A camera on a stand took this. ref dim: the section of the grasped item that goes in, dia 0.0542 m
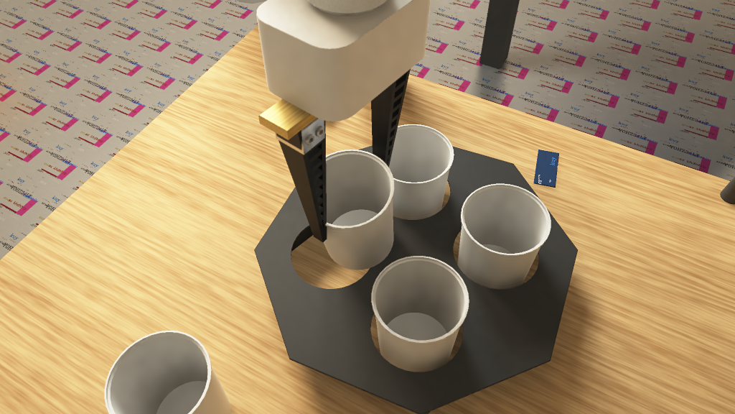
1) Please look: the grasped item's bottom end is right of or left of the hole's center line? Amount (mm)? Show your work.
Bottom at [359, 238], hole at [332, 251]
Gap along the axis ≈ 3.6 mm
Pushed straight in, it lands at [359, 241]
Its miss has a component of 27.8 px right
Scale that way ≈ 1.27 px/mm
Offset = 27.8 / 1.27 = 21.9 mm
Answer: right, 21.9 mm
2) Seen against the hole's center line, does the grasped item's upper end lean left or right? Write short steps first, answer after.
Bottom at [359, 238]
50 mm back along its center line: [352, 205]
If it were straight, that would be at [356, 199]
The difference has a component of 5.6 px left
At about 1.4 px/mm, that's 5.6 / 1.4 = 4.0 mm
Its upper end leans asin(4.0 / 50) = 5° that way, so its bottom points right
Answer: left
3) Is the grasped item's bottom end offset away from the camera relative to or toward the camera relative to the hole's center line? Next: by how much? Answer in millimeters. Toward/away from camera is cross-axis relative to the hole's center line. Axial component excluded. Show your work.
Bottom at [359, 238], hole at [332, 251]
Gap along the axis ≈ 3.6 mm
Pushed straight in, it lands at [359, 241]
Its miss has a component of 7.8 px away from the camera
Scale that way ≈ 1.06 px/mm
Offset = 7.8 / 1.06 = 7.4 mm
Answer: away, 7.4 mm
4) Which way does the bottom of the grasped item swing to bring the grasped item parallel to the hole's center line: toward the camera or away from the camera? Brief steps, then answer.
Bottom at [359, 238]
50 mm back along its center line: [352, 205]
If it were straight, that would be at [356, 199]
The difference has a component of 5.5 px toward the camera
At about 1.1 px/mm, that's 5.5 / 1.1 = 5.0 mm
Its upper end leans asin(5.0 / 50) = 6° that way, so its bottom points away from the camera
Answer: toward
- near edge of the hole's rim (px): [335, 288]
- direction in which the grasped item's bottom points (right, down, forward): [0.10, 0.51, 0.85]
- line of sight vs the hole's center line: 33°
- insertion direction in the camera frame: [0.03, 0.61, 0.80]
